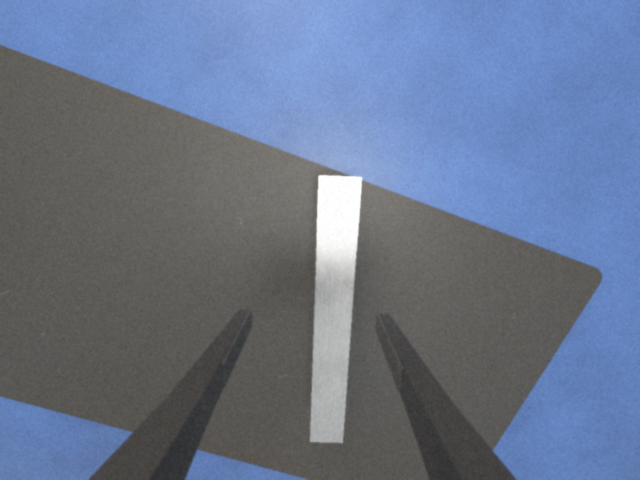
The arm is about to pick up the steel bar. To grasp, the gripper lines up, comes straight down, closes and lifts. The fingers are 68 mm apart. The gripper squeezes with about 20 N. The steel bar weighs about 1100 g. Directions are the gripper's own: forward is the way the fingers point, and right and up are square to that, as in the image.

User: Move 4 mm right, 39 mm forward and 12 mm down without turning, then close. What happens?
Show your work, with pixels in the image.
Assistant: Open fingertips: [271, 304] and [367, 307]
Their height above the table: 16 mm
Way in: clear.
The fingers overlap it by 15 mm from their tips.
Width at the pads: 24 mm
Once gripped, the pads press on it head-on.
Weight: about 1100 g
Center of mass: [331, 314], 6 mm horizontally from the middle of where it's gripped
The pads can hold that.
Answer: It's held firmly, and lifts cleanly.

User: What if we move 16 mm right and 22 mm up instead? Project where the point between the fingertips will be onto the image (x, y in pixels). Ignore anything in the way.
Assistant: [345, 282]

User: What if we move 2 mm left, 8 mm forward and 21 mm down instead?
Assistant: [309, 343]

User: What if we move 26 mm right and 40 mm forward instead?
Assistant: [352, 290]

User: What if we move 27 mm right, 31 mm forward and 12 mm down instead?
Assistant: [353, 312]

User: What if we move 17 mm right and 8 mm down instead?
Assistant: [344, 333]

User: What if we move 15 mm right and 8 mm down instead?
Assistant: [340, 333]

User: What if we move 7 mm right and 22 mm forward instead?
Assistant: [326, 301]

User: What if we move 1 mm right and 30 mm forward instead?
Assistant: [316, 295]
